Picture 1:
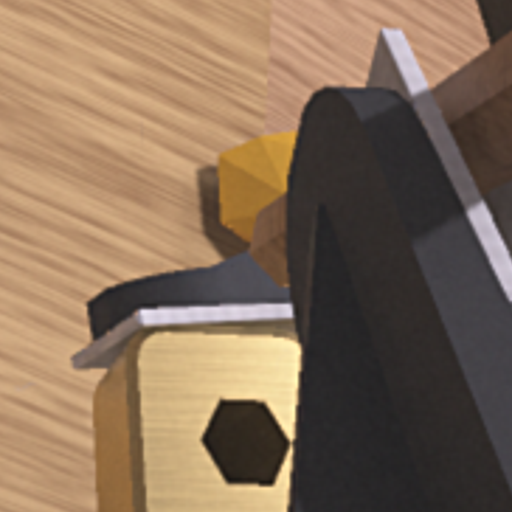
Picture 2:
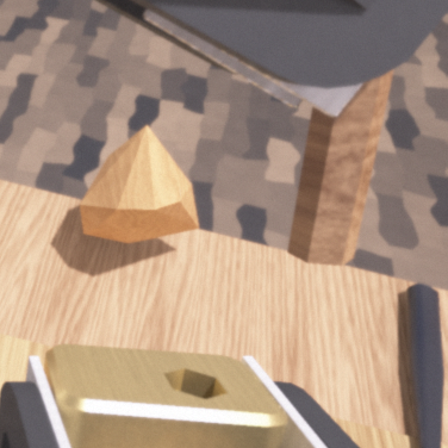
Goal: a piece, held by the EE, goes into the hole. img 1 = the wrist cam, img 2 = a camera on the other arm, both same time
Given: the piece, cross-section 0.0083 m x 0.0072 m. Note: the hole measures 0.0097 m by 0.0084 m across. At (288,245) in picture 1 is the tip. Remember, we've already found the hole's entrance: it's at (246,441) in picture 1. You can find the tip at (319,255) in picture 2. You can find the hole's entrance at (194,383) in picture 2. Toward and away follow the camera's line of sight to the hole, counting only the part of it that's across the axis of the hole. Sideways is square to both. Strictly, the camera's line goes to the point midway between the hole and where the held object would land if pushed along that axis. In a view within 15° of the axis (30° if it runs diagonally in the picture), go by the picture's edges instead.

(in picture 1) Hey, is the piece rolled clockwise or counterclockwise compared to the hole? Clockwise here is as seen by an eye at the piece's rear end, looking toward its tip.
Counterclockwise
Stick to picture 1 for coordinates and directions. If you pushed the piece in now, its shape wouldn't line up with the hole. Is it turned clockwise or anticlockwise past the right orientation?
It's turned anticlockwise past it.
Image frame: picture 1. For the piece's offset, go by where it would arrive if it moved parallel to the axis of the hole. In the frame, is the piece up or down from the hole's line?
It's up from the line in the frame.
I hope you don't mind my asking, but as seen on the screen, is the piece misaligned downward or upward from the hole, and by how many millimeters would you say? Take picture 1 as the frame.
Upward, 13.9 mm
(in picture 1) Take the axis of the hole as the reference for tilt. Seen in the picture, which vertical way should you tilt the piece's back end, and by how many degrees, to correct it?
Up, 4.8°
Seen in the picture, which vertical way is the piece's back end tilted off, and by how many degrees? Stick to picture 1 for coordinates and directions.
Down, 4.8°
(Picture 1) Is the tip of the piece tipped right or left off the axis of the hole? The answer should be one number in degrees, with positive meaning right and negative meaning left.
-3.0
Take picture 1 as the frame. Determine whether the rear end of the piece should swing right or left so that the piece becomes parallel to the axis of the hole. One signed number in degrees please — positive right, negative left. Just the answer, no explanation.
-3.0
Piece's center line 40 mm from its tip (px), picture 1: (465,137)
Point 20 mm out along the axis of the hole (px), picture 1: (297,404)
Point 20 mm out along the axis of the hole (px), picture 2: (217,268)
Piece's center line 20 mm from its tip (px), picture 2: (345,121)
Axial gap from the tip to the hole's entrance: 23.0 mm
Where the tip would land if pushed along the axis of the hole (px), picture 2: (285,390)
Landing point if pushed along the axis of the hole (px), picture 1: (233,305)
